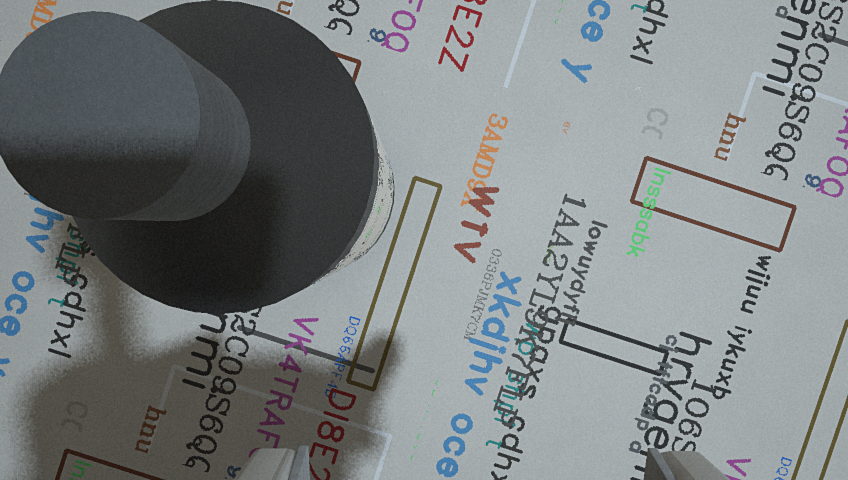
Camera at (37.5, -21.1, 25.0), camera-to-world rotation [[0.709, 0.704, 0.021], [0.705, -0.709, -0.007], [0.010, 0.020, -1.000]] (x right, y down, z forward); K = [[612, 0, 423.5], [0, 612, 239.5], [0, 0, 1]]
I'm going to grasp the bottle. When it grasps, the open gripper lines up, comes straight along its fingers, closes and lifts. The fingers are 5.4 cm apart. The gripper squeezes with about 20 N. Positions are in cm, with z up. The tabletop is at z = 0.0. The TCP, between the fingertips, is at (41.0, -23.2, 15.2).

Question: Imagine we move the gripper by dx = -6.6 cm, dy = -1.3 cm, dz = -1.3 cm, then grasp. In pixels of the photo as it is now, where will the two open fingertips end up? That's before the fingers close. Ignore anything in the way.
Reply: (11, 238) and (310, 241)

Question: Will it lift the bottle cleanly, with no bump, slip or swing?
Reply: No

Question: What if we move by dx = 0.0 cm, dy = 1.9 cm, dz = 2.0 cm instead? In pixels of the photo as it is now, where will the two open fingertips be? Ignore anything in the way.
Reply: (386, 428) and (802, 431)
